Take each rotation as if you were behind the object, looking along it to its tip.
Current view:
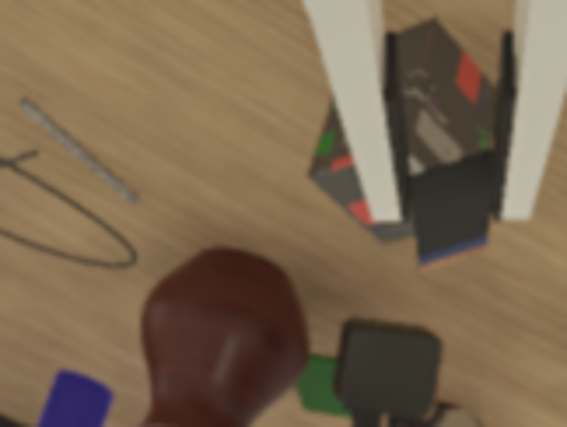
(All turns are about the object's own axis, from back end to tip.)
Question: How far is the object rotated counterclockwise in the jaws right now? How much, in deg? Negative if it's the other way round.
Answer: 19
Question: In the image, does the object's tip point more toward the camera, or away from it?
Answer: Away
